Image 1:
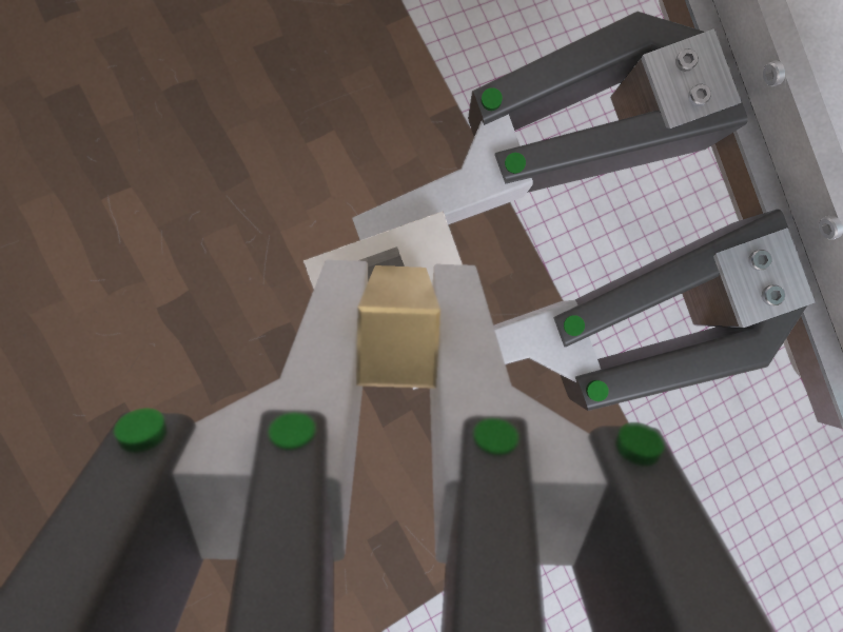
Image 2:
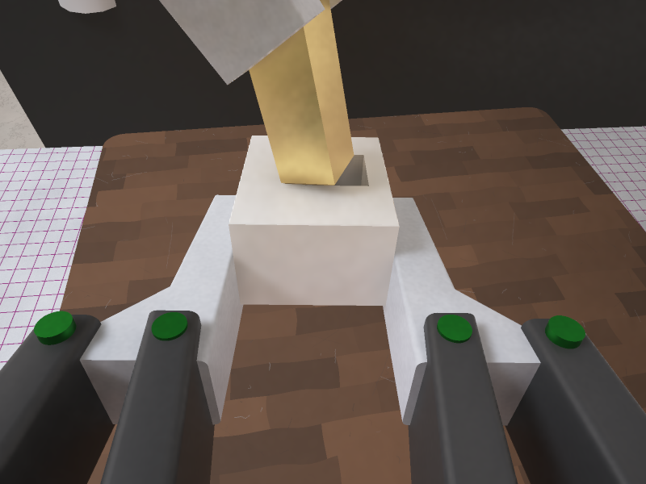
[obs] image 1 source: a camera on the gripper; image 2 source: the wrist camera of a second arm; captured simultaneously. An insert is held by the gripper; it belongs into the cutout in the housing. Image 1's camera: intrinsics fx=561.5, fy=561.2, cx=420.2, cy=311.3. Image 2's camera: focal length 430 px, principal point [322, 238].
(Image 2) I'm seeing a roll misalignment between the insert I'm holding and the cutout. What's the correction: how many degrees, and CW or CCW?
22° CCW
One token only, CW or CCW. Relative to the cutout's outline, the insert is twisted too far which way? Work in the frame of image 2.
CW
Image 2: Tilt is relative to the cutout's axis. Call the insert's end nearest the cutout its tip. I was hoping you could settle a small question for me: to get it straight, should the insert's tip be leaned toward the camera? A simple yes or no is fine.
No
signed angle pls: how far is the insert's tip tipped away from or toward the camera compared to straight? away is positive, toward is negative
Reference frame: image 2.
-2°
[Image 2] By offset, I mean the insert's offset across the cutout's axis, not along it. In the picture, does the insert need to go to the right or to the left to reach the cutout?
It needs to go to the right.
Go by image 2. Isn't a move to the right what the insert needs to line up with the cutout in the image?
Yes
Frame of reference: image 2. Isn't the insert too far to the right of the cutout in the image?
No
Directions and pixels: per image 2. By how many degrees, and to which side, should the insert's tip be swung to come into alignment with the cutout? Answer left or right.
12 degrees, left
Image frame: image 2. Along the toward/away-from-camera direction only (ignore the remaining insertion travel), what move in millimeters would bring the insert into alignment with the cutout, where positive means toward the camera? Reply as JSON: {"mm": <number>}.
{"mm": -3.3}
